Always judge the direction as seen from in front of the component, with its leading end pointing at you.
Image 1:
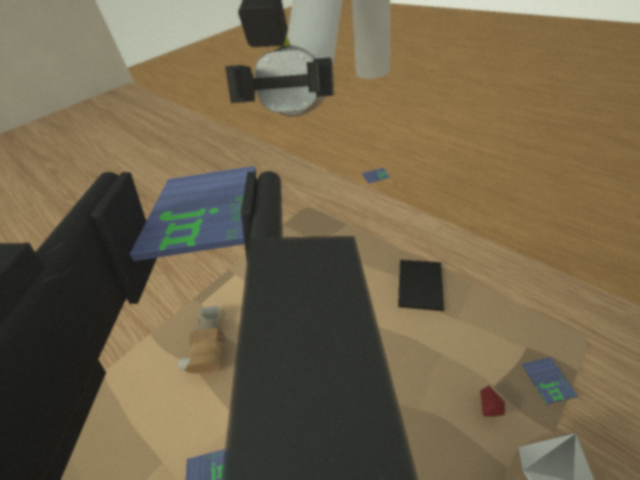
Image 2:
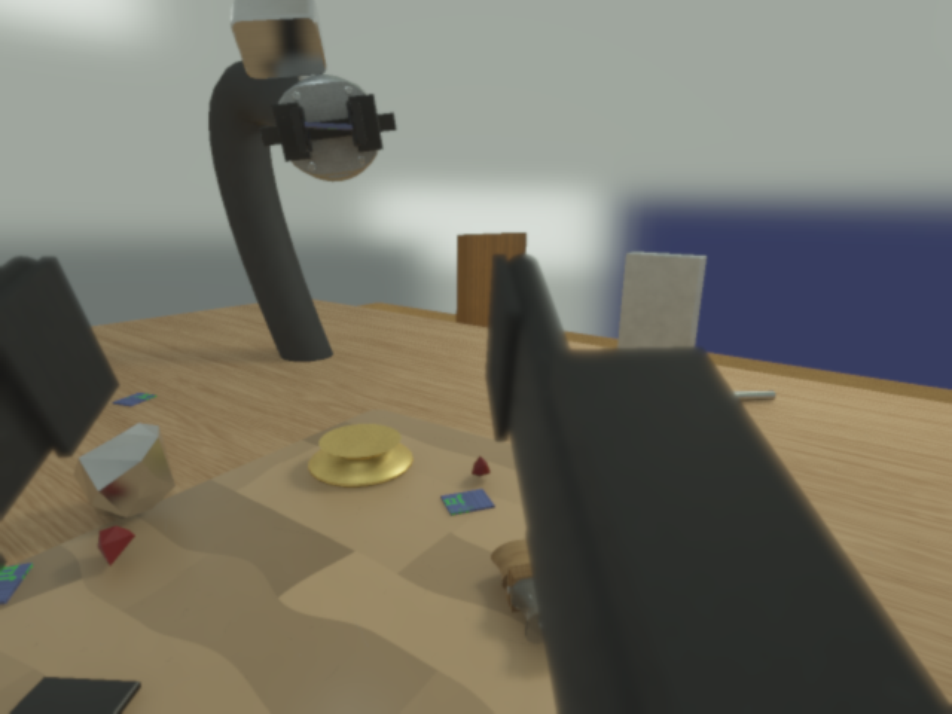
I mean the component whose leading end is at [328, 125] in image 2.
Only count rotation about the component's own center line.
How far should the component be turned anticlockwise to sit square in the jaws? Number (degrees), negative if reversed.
9.3
